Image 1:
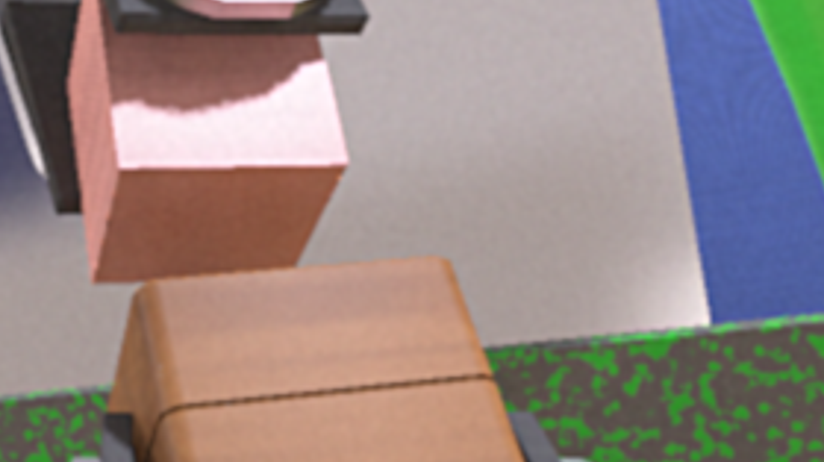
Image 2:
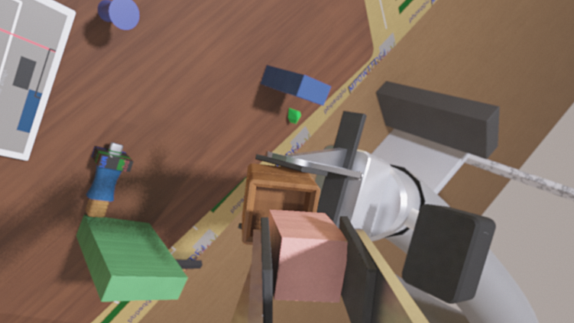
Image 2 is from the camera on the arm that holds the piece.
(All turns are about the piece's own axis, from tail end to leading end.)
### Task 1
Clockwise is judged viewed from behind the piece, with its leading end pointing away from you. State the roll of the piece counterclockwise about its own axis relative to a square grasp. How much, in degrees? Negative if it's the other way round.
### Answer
-7
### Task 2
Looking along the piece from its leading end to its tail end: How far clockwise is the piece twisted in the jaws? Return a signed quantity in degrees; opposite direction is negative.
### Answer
-7
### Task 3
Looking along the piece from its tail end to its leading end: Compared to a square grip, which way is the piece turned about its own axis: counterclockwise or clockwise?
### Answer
Clockwise
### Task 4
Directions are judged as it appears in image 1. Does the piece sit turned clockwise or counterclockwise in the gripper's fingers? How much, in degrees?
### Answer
Counterclockwise, 7°
